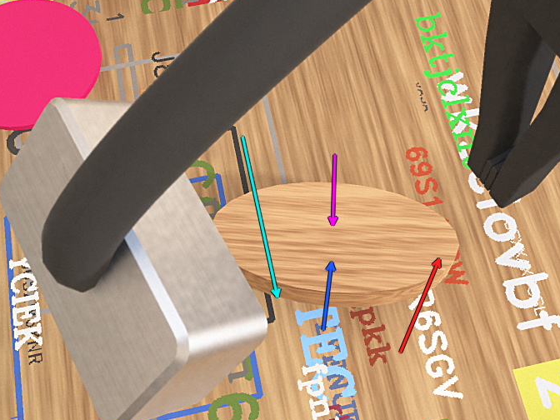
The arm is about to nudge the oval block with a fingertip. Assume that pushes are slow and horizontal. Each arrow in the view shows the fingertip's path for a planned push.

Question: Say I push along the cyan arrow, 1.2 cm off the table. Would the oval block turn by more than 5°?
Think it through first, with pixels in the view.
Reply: The push goes from [242, 137] to [277, 296].
In the view, it goes mostly down.
The center of mass is at [334, 244].
The push's line passes left of the center of mass.
Pushing down, left of the center of mass, turns it counterclockwise.
Answer: Yes
